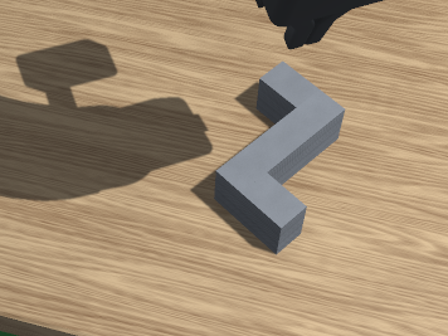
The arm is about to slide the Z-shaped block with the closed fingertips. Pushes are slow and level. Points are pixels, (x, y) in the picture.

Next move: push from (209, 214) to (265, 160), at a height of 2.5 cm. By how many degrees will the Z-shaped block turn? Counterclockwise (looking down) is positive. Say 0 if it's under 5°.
0
